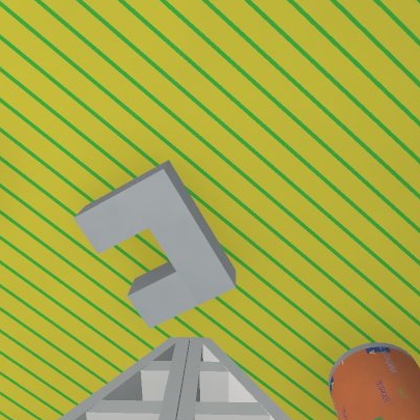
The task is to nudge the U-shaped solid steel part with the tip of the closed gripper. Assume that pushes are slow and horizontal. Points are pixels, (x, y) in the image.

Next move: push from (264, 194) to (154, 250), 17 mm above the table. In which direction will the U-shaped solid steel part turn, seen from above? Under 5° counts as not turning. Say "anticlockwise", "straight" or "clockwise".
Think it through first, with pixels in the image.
In the image, it goes mostly left.
The center of mass is at (164, 243).
The push's line passes through the center of mass.
Pushing left, through the center of mass, slides it with almost no turn.
Answer: straight
